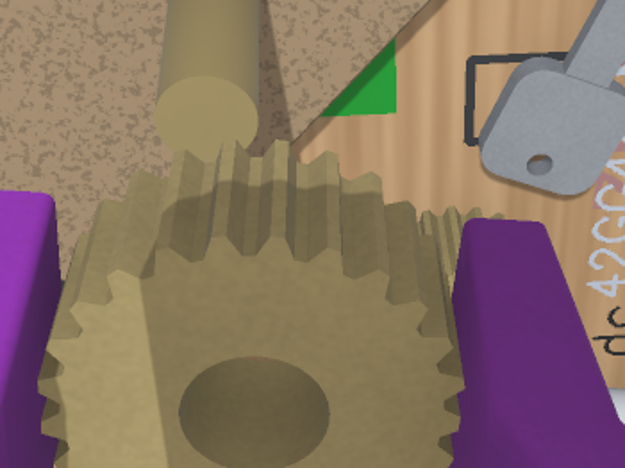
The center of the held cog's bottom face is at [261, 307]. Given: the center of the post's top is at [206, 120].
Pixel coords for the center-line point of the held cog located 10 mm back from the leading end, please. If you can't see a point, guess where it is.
[257, 379]
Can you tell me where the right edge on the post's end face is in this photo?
[258, 123]
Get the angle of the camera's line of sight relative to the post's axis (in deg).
34°
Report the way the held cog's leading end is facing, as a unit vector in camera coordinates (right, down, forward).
[-0.07, -0.58, 0.81]
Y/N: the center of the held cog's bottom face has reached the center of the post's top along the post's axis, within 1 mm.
no
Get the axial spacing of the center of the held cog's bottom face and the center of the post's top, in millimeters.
32.9 mm
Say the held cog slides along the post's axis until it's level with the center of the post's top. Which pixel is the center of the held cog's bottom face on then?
[262, 99]
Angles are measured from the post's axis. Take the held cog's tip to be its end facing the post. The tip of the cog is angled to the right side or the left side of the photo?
It is angled to the right side.
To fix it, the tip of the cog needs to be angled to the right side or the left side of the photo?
It needs to be angled to the left side.
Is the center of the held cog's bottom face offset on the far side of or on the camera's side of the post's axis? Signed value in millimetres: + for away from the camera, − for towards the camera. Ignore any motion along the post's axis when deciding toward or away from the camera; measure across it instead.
-3.0
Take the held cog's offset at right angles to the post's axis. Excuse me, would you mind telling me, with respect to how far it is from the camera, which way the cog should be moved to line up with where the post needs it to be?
Farther from the camera
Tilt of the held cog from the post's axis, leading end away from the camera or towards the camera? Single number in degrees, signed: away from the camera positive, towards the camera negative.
7
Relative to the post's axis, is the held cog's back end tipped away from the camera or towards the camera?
towards
